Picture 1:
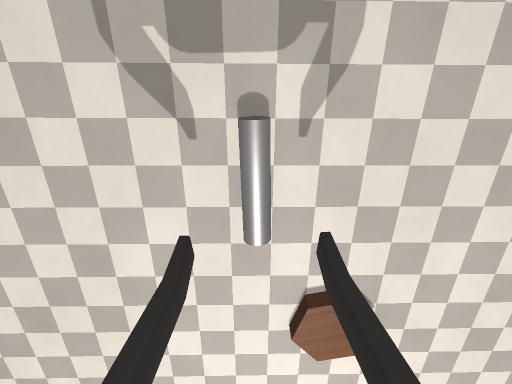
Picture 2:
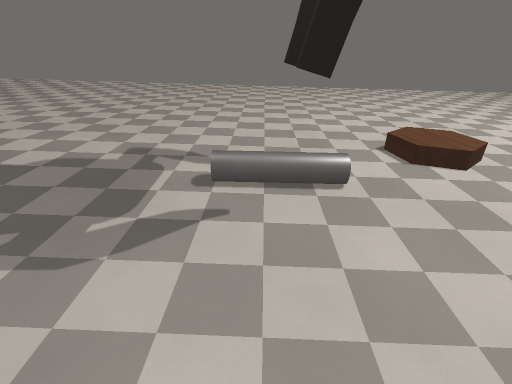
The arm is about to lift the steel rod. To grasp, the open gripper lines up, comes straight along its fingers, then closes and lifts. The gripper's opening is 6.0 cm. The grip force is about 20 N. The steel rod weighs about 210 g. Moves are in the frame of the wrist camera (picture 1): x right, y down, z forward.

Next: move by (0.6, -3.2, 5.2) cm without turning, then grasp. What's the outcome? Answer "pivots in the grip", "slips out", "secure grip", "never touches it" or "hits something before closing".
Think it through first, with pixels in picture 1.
Open fingertips: (220, 183) and (308, 180)
Their height above the table: 0.8 cm
Way in: clear.
The fingers overlap it by 1.5 cm from their tips.
Width at the pads: 1.9 cm
Once gripped, the pads press on it head-on.
Weight: about 210 g
Center of mass: (255, 183)
The pads can hold that.
Answer: secure grip
